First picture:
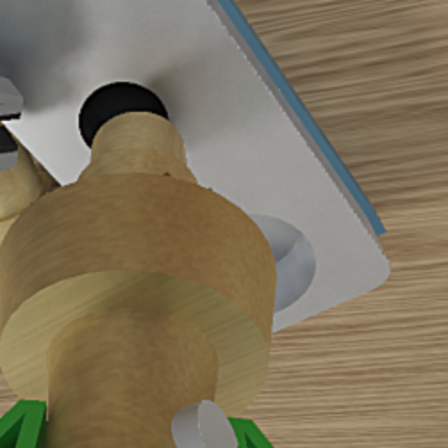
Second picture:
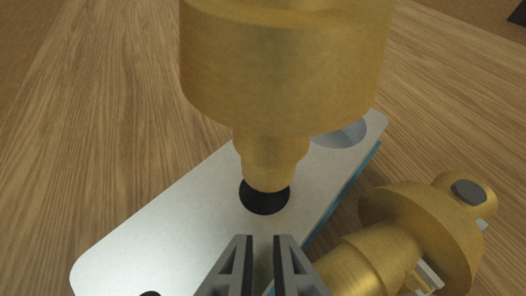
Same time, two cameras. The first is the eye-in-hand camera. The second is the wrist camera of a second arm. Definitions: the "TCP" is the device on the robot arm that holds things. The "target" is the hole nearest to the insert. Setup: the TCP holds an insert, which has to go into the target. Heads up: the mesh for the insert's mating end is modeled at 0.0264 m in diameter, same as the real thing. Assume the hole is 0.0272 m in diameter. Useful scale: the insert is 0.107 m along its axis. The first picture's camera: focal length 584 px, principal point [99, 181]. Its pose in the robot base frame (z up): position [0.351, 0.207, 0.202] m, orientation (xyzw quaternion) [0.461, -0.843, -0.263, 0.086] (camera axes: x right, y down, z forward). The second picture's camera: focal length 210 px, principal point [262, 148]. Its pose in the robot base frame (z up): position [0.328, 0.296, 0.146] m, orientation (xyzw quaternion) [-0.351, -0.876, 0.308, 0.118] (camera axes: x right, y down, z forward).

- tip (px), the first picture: [138, 150]
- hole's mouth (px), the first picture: [123, 124]
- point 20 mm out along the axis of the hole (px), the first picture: [118, 156]
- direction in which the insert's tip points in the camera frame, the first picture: [0.07, -0.57, 0.82]
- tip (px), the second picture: [267, 170]
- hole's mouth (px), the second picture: [264, 190]
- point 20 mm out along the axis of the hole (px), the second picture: [264, 169]
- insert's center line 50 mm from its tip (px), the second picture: [276, 82]
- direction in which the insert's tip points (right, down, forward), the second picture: [-0.04, 0.65, 0.76]
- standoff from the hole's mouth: 11.0 mm
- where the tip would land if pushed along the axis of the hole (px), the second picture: [267, 181]
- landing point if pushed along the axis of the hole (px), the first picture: [139, 133]
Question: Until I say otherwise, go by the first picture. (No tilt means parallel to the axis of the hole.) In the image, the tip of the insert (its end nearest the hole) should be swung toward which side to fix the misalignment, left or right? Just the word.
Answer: right
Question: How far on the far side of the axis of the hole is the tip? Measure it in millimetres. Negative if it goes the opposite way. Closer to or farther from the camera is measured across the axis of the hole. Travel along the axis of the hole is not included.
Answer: 2.3
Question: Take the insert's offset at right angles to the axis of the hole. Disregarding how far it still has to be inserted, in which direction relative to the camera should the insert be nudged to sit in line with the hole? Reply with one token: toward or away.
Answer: toward
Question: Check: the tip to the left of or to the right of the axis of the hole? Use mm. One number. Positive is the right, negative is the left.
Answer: 5.2
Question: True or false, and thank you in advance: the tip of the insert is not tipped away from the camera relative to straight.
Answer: True
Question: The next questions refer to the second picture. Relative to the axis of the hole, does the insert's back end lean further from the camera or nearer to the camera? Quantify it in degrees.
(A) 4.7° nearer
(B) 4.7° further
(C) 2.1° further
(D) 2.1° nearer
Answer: C
